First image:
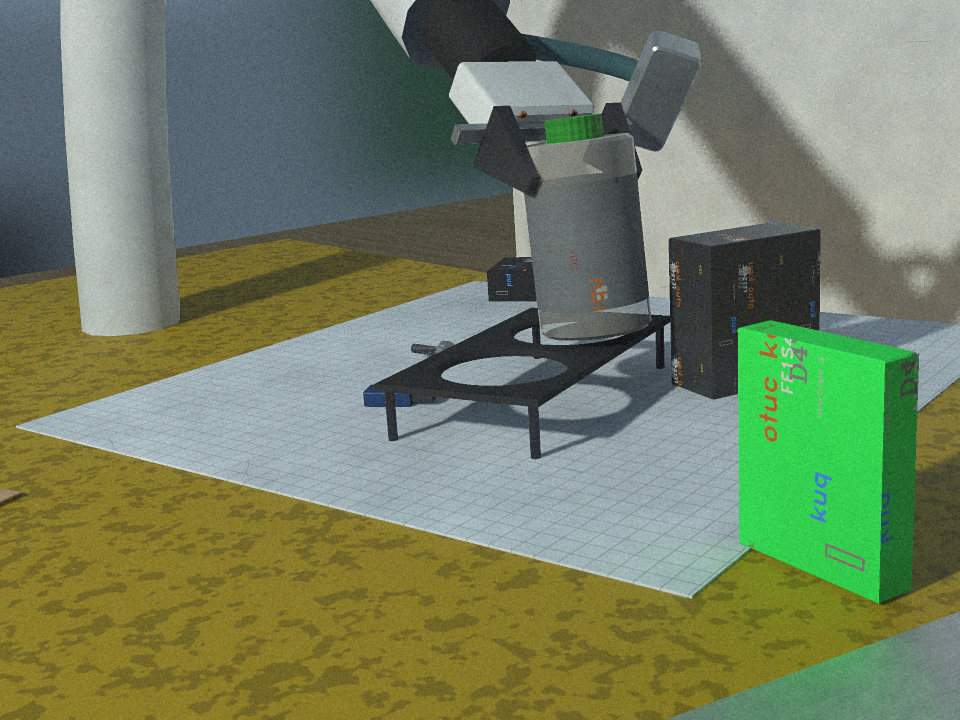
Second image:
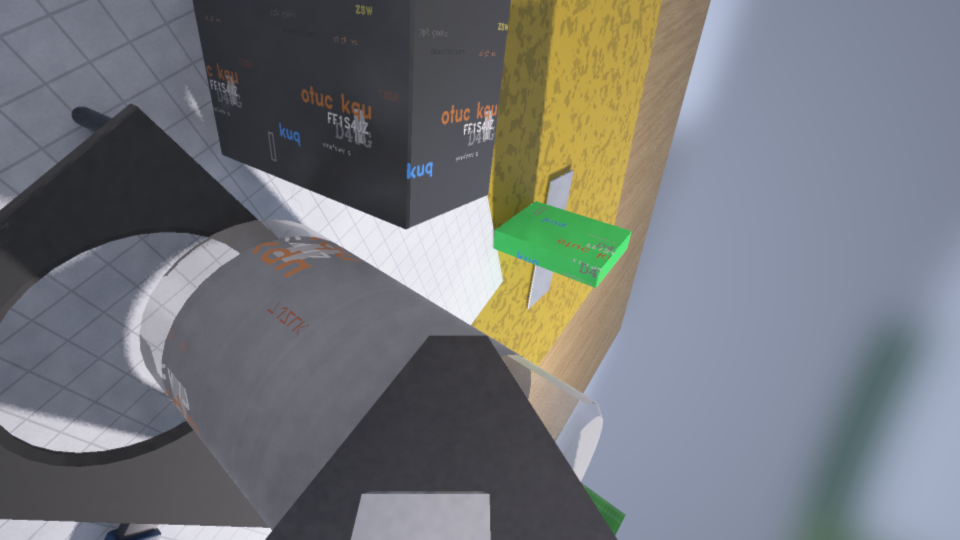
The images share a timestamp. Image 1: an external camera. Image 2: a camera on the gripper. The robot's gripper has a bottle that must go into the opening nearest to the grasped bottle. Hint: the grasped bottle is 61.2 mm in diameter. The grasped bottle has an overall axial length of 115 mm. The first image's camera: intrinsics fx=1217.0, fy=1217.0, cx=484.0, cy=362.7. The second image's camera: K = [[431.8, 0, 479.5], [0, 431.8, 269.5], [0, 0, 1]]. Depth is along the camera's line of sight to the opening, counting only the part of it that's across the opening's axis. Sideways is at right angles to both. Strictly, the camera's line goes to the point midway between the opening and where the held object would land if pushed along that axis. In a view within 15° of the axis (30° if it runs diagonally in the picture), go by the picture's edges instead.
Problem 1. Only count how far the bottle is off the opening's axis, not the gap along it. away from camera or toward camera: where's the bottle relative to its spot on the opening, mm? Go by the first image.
toward camera, 20.5 mm
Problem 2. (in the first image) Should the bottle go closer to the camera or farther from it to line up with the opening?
Farther
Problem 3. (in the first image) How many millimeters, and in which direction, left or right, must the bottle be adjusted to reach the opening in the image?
14.3 mm, left
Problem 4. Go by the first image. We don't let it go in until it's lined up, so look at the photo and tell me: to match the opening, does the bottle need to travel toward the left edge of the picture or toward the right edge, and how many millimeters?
Toward the left edge, 14.3 mm
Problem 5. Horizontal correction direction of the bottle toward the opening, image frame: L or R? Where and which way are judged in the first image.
L
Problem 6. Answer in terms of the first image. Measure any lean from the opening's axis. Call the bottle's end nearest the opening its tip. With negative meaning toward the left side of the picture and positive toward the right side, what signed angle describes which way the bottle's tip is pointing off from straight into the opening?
+4°
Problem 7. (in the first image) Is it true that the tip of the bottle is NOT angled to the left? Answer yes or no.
yes
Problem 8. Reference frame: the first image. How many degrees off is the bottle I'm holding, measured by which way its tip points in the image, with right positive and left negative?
4°
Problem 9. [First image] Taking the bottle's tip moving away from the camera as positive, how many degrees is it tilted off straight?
-3°
